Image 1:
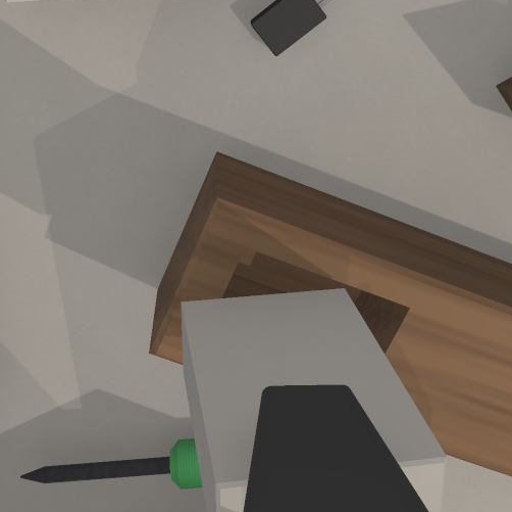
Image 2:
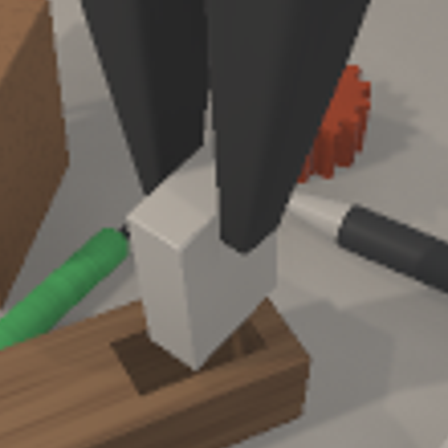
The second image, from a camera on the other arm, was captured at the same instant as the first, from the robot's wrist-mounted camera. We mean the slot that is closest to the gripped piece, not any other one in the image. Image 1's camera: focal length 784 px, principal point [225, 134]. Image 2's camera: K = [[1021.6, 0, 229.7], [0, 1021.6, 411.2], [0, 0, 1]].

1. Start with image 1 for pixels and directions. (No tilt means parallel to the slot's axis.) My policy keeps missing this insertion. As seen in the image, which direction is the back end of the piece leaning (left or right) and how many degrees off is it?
Right, 8 degrees
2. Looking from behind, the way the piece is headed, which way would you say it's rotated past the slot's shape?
Counterclockwise.
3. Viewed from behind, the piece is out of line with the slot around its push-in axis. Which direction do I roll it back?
Clockwise
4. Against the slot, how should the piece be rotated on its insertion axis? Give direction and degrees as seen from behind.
Clockwise 23°
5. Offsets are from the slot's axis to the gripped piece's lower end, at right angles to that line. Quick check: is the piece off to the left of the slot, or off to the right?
It's off to the left.
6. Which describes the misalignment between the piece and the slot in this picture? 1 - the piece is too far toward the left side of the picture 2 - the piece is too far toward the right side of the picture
1
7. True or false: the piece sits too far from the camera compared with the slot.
False
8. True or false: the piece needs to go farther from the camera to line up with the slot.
True
